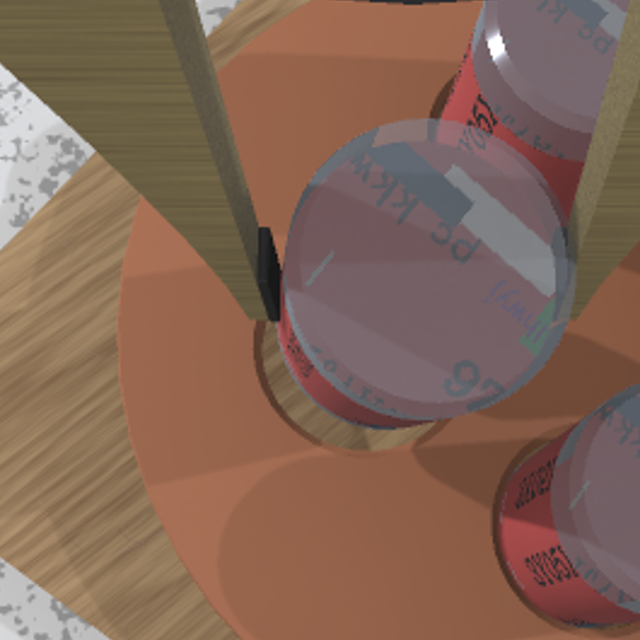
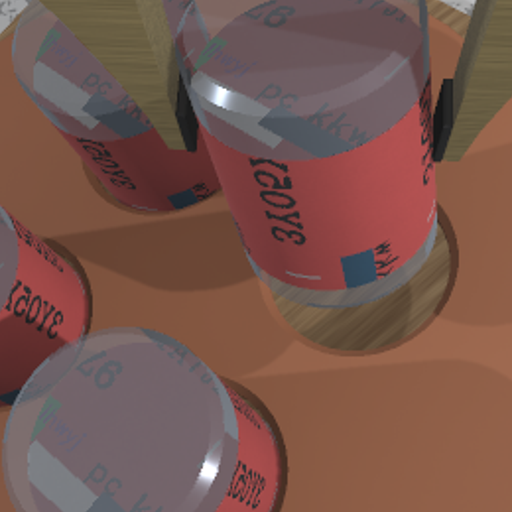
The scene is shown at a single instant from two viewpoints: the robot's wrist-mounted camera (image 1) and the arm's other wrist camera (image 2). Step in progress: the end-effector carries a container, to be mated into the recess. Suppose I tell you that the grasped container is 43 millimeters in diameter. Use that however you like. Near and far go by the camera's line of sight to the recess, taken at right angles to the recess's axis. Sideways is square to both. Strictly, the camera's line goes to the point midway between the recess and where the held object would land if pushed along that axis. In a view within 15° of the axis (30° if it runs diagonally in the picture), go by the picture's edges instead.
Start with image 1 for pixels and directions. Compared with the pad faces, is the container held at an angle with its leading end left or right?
Left
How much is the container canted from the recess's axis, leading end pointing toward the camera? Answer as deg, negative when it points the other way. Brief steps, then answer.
Leading end at (382, 324)
50 mm back along its center line: (425, 278)
If it were straight, that would be at (431, 210)
The difference has a component of 61.2 px toward the camera
At about 5.97 px/mm, that's 61.2 / 5.97 = 10.3 mm
Its top leans asin(10.3 / 50) = 12° that way, so its leading end points away from the camera
Final answer: -12
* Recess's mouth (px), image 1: (365, 349)
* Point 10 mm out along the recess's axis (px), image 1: (371, 334)
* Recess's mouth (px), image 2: (356, 259)
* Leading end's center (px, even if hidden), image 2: (340, 232)
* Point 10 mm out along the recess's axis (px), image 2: (350, 242)
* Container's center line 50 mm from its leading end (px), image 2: (305, 59)
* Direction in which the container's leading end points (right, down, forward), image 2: [0.15, 0.53, 0.84]
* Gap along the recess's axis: 15.8 mm
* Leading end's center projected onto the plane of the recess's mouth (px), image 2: (350, 259)
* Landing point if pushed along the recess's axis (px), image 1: (372, 350)
